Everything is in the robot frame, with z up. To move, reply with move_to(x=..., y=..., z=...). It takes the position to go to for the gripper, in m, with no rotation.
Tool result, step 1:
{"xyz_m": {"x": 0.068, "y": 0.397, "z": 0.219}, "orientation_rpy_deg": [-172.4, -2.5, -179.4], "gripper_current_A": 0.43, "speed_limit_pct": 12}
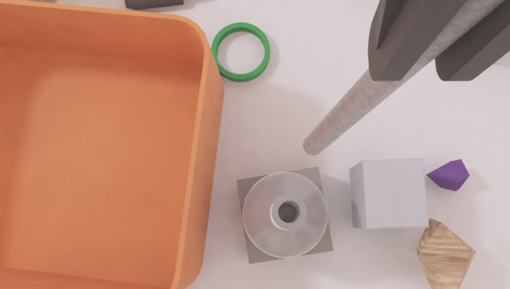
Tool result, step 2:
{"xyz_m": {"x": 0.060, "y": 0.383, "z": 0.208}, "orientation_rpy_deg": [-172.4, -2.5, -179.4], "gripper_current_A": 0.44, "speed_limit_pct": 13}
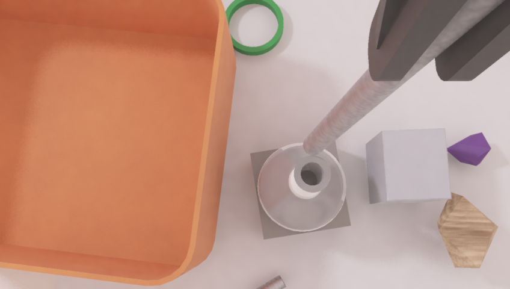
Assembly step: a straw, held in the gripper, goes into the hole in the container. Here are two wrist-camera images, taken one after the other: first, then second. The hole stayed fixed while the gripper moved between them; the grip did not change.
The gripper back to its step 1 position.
move_to(x=0.068, y=0.397, z=0.219)
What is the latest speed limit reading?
13%
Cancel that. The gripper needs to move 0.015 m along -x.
move_to(x=0.045, y=0.383, z=0.208)
